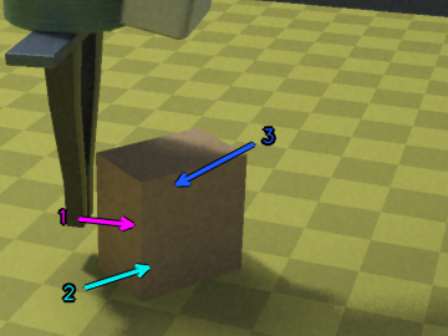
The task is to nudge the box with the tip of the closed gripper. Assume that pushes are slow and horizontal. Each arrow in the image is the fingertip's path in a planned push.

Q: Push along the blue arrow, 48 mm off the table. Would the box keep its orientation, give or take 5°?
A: Yes
